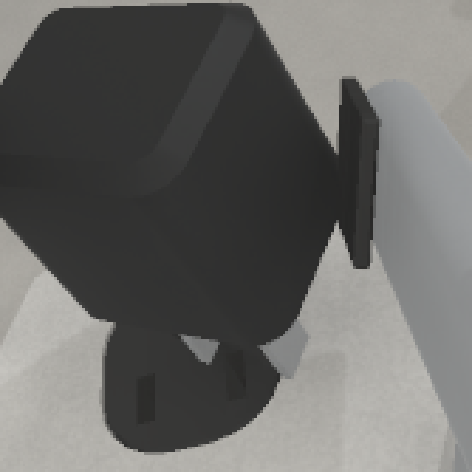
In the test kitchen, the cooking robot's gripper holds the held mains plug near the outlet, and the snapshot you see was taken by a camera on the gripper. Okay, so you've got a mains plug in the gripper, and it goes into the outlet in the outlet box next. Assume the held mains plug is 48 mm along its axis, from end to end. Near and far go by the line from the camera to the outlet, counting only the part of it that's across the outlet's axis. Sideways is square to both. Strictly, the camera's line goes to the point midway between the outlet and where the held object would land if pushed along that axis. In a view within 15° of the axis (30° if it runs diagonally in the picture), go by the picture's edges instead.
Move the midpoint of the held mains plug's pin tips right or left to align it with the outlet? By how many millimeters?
12 mm left

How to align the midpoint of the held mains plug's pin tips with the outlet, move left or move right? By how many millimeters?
12 mm left

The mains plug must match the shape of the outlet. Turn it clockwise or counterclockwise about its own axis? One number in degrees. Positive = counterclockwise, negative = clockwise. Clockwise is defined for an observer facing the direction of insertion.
29

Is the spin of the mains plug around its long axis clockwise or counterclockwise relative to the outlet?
clockwise
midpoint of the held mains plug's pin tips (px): (269,317)
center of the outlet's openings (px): (188,355)
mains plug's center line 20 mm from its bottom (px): (205,230)
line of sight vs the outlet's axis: 42°
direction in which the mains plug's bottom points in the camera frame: [0.46, 0.65, 0.60]
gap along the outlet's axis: 1 mm
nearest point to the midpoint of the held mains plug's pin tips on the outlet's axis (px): (186,351)
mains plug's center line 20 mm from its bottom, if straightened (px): (216,221)
